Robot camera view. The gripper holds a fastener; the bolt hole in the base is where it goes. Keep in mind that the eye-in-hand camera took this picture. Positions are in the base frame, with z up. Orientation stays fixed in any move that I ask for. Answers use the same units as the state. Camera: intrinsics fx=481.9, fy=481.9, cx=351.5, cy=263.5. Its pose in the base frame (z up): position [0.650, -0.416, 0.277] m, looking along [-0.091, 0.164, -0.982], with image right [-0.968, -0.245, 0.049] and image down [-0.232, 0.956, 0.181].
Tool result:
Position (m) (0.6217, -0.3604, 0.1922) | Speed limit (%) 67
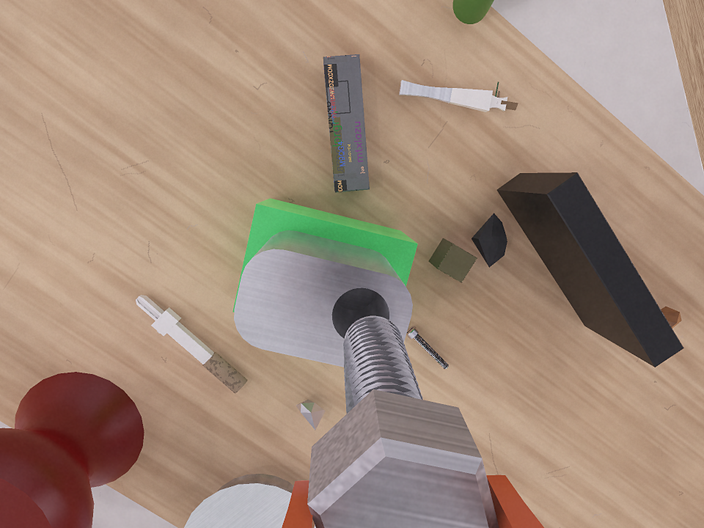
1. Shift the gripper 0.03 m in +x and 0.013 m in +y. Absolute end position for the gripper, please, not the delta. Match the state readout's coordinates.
(0.6517, -0.3474, 0.1922)
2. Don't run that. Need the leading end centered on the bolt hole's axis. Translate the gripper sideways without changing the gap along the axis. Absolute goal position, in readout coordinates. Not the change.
(0.6262, -0.3651, 0.1922)
